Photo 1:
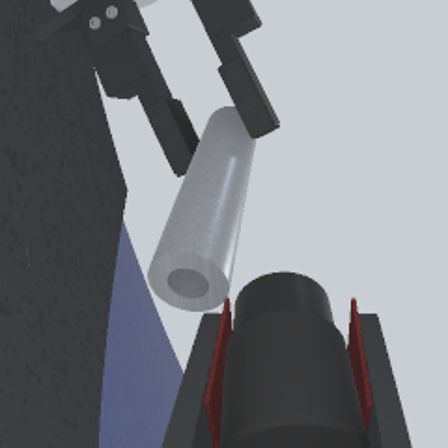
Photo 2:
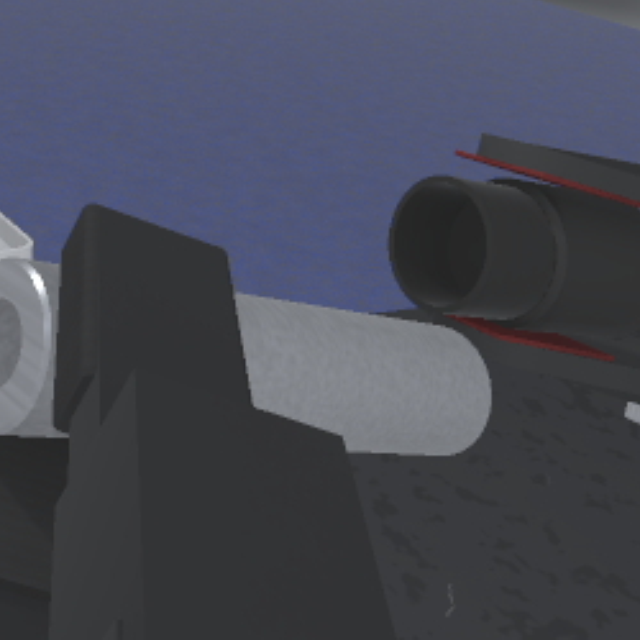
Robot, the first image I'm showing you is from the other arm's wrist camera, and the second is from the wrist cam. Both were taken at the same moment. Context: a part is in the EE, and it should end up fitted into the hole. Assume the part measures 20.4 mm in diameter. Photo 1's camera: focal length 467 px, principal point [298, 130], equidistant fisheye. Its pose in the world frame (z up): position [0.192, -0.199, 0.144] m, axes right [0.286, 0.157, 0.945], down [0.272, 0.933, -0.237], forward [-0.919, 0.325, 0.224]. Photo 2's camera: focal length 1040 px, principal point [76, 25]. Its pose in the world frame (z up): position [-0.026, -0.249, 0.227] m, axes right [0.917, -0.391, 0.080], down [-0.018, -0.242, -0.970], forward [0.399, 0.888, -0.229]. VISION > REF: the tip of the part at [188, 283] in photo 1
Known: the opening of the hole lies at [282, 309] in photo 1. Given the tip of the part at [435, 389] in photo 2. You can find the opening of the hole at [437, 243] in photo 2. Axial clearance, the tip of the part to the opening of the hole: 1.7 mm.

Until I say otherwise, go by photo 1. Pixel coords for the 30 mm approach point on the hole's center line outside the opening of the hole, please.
[277, 245]
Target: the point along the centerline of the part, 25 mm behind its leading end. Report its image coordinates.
[204, 222]
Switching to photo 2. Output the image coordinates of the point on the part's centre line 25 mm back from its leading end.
[335, 378]
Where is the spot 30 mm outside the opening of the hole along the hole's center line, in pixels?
[301, 225]
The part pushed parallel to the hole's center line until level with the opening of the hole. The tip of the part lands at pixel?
[442, 389]
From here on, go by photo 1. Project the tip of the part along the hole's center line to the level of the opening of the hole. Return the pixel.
[187, 288]
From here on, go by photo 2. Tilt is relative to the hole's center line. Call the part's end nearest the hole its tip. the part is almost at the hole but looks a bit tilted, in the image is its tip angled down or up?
its tip is angled down.
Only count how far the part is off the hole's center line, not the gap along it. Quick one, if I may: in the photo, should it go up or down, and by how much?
Up, 23.8 mm
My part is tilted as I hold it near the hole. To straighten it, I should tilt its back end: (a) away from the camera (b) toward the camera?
a
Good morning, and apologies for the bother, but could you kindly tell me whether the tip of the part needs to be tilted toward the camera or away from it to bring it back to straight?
Toward
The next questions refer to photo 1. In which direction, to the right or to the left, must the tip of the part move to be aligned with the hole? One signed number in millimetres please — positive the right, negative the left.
+23.3
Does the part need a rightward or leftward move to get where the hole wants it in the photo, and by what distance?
Rightward, 23.3 mm
